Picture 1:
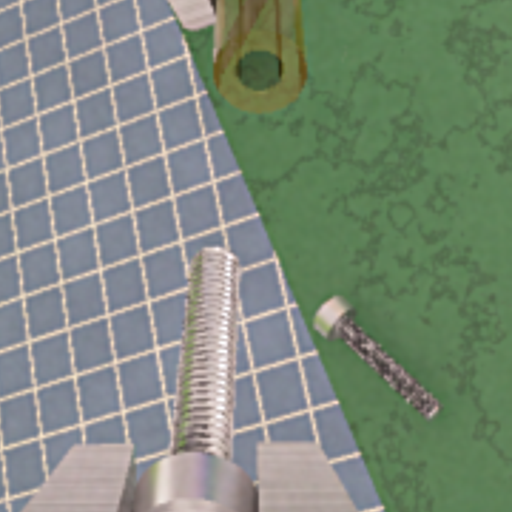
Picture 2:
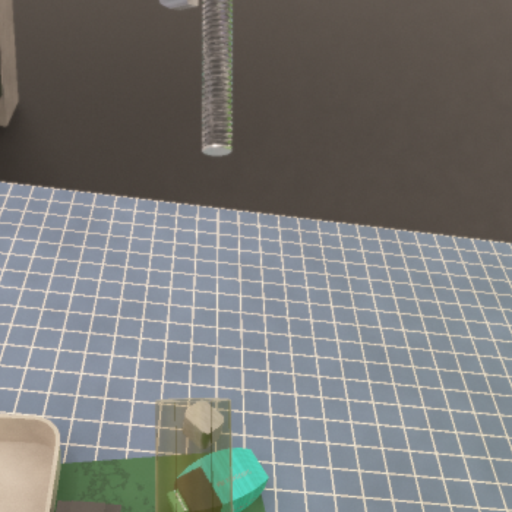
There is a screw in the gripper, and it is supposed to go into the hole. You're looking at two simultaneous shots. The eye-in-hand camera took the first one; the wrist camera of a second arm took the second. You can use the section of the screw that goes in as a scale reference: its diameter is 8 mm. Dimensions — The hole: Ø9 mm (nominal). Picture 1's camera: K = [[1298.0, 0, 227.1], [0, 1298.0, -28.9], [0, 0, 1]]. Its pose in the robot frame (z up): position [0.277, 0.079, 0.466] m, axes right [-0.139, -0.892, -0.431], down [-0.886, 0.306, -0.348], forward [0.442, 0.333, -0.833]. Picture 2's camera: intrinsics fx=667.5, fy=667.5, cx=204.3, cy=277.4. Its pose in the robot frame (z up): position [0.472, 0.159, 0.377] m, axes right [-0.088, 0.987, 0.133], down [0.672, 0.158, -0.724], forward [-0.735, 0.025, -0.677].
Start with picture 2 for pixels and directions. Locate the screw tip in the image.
[216, 151]
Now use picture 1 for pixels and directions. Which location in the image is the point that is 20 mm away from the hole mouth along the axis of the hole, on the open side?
[260, 123]
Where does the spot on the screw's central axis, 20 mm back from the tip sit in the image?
[208, 354]
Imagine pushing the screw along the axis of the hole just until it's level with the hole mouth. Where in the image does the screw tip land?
[223, 73]
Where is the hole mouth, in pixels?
[259, 72]
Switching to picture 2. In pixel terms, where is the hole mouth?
[193, 400]
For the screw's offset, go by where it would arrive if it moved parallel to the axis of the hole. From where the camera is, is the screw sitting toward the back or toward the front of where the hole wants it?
front
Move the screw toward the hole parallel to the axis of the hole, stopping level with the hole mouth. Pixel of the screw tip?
[221, 400]
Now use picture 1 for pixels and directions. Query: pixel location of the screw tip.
[215, 266]
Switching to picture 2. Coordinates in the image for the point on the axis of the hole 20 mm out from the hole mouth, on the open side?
[192, 319]
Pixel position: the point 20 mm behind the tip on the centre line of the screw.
[217, 76]
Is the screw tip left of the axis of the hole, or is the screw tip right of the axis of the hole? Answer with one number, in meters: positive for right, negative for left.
0.0069
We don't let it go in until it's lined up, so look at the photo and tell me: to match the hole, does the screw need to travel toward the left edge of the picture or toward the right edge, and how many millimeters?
Toward the left edge, 6.9 mm
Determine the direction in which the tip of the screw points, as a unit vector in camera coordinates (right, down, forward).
[-0.01, 0.99, -0.12]
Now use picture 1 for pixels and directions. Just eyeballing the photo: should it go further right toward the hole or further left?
It should go further right.
